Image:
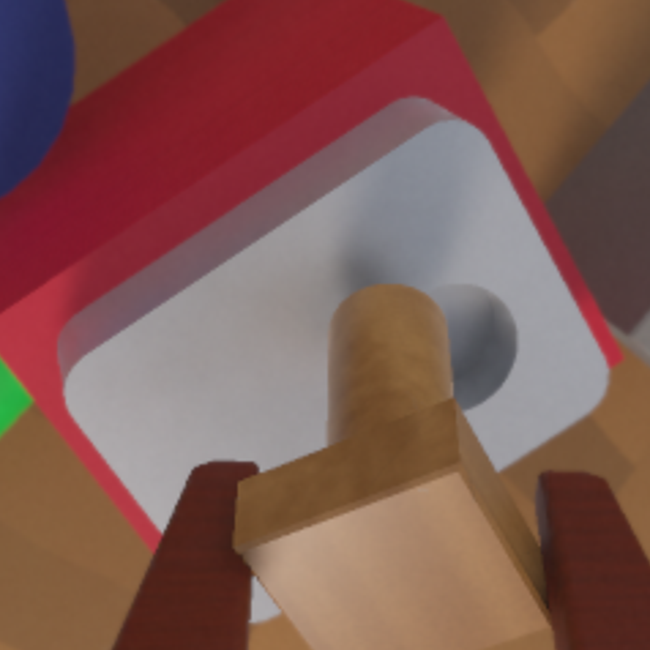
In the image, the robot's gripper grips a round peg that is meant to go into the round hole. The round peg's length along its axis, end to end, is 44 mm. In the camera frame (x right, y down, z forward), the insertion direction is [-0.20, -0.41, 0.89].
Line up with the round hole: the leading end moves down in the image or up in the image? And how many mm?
Down, 6 mm
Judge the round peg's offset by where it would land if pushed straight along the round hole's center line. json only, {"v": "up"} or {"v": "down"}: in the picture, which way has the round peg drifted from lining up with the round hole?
{"v": "up"}
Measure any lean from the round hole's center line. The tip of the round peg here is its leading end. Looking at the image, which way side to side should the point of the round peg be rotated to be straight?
Left
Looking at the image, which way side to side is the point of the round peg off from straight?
Right
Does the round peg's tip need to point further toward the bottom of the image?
Yes
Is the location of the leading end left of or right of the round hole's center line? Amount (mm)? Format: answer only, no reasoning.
Left, 10 mm
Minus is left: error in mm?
-10 mm
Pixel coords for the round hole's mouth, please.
(452, 350)
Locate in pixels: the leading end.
(387, 324)
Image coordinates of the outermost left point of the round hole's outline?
(386, 354)
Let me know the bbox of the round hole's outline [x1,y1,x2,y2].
[386, 283, 517, 414]
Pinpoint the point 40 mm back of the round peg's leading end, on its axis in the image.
(396, 559)
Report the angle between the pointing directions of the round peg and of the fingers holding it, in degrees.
0.0°
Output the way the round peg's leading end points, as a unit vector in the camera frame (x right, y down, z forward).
[0.03, -0.65, 0.76]
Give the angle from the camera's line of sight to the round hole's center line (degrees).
26.1°
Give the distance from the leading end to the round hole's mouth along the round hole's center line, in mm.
6 mm
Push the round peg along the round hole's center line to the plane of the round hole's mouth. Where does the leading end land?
(375, 310)
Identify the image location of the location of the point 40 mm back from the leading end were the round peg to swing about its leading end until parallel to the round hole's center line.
(498, 456)
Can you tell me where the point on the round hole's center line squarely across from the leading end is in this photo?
(466, 364)
